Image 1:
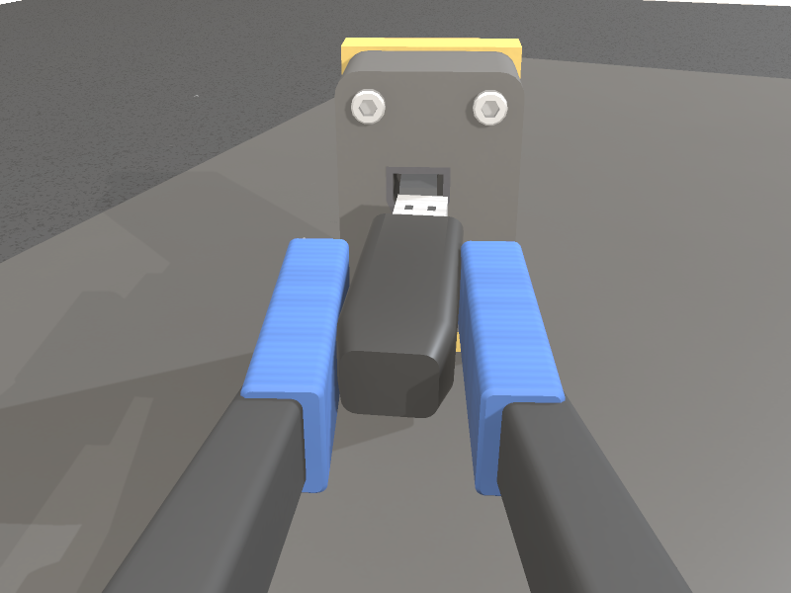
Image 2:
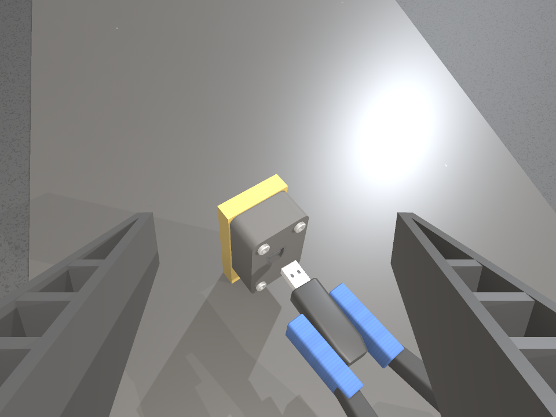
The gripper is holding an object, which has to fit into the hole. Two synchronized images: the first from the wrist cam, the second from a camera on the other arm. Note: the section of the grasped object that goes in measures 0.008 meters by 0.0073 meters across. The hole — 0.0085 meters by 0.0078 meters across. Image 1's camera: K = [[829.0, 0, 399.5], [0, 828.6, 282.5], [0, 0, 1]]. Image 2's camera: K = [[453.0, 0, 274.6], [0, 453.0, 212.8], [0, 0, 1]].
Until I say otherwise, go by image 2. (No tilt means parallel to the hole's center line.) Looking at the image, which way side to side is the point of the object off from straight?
Right
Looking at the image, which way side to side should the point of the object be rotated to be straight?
Left
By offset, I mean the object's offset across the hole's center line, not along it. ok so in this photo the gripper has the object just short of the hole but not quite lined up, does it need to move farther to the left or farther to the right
farther to the left
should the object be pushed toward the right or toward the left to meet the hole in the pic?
toward the left
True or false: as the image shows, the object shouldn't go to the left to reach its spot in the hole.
False
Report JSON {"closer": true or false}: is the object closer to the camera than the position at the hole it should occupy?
{"closer": false}
